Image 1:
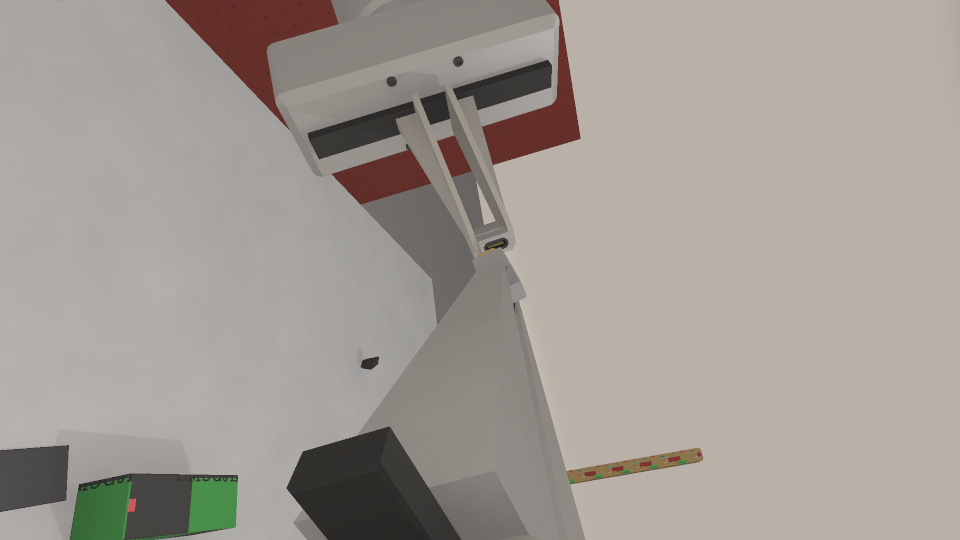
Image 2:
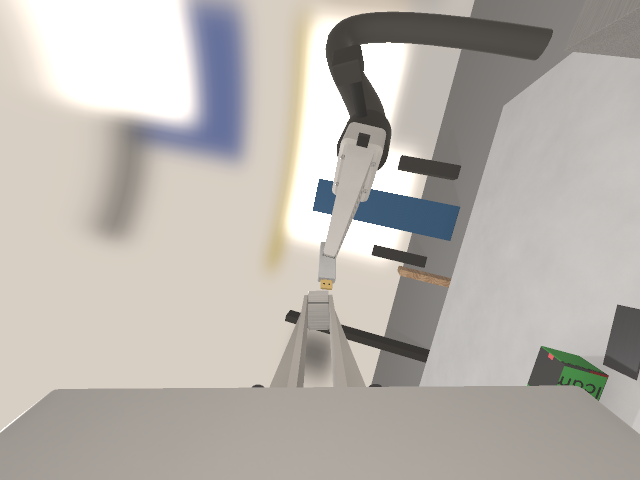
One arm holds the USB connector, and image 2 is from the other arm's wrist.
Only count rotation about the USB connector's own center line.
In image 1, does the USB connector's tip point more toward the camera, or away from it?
Away
